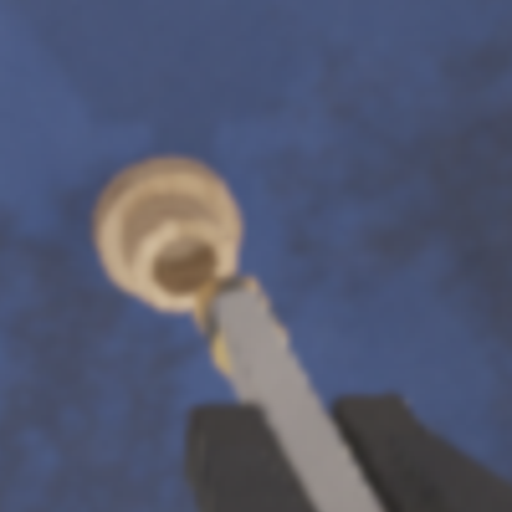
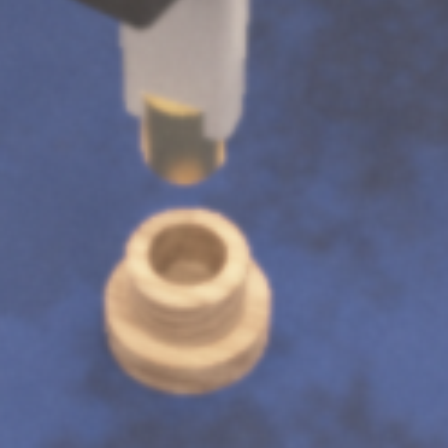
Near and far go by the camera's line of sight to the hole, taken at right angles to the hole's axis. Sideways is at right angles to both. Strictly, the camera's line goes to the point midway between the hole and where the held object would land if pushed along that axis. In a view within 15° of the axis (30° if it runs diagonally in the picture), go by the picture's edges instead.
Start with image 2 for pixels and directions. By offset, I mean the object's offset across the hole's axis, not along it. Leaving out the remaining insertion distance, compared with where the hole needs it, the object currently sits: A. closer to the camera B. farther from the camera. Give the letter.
B
